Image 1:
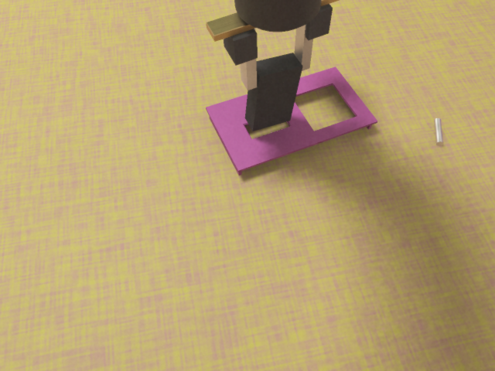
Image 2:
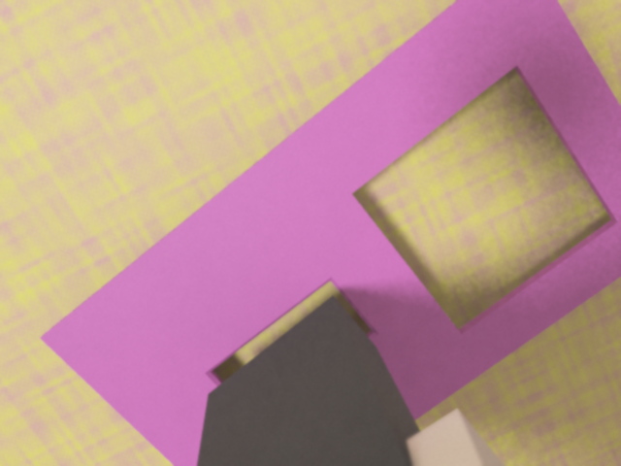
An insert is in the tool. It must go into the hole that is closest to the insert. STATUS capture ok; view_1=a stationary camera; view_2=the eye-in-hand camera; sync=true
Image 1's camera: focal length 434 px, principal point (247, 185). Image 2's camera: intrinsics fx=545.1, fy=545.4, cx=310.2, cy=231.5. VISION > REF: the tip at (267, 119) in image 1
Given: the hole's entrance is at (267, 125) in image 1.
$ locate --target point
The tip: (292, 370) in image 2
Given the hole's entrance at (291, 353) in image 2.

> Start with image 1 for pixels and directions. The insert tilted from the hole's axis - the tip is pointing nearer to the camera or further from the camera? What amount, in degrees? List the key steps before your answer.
If it were straight, the insert would be seen about 41° from end-on
It's seen about 43° from end-on
Its back end leans 43 - 41 = 2° further from the camera, so its tip points nearer to the camera
=> Nearer, 2 degrees

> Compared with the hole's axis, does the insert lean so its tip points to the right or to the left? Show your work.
Tip at (267, 119)
50 mm back along its center line: (274, 81)
If it were straight, that would be at (270, 83)
The difference has a component of 3.1 px to the right
At about 1.1 px/mm, that's 3.1 / 1.1 = 2.8 mm
Its back end leans asin(2.8 / 50) = 3° that way, so its tip points to the left
=> Left

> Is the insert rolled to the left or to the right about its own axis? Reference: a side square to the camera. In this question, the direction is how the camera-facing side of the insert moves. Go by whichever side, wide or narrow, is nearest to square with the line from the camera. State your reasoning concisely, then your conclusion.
Across its tip, its midline runs from (248, 124) to (286, 114)
Square to the camera, that would run from (247, 115) to (288, 122)
So it's rolled about 32° to the right
=> Right
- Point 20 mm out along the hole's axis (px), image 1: (268, 111)
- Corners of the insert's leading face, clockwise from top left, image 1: (244, 118), (282, 107), (290, 120), (252, 131)
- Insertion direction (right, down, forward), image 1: [-0.02, 0.53, 0.85]
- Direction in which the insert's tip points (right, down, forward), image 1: [-0.08, 0.56, 0.83]
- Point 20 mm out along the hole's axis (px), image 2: (293, 393)
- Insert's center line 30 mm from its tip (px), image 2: (302, 436)
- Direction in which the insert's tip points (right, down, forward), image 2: [-0.10, -0.22, 0.97]
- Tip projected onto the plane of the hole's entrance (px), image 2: (292, 353)
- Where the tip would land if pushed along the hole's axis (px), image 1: (267, 125)

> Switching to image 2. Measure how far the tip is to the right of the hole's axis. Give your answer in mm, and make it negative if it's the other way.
0.0
